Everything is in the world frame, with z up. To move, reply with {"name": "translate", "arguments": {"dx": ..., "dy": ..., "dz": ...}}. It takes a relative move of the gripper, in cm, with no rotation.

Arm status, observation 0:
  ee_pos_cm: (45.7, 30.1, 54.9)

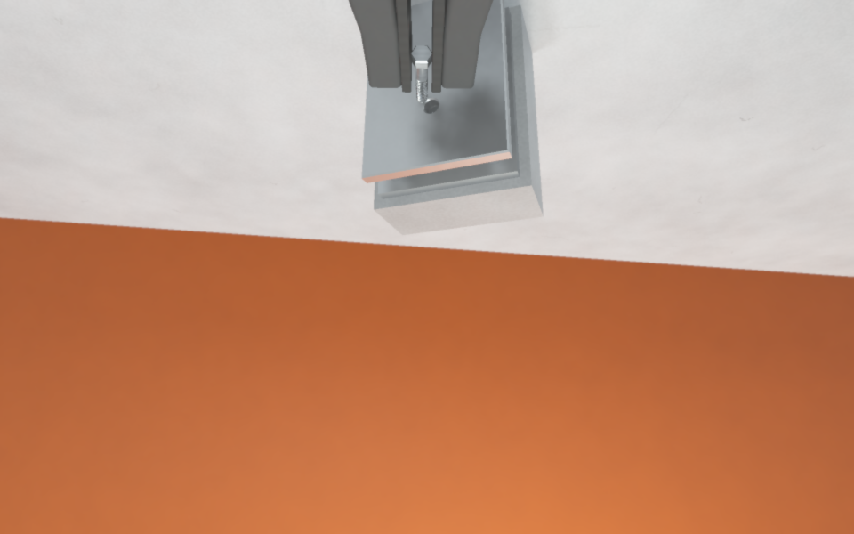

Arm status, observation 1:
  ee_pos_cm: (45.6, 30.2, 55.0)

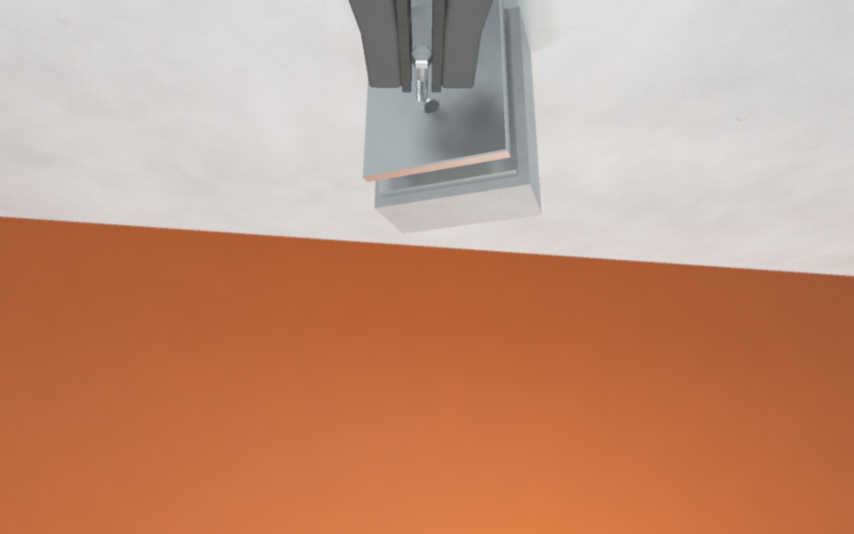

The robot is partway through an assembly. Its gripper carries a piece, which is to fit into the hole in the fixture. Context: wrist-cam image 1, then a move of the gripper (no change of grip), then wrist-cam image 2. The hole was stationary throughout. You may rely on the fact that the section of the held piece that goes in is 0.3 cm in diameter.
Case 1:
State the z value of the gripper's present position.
55.0 cm
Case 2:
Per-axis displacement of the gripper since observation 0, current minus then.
(-0.1, 0.1, 0.1)
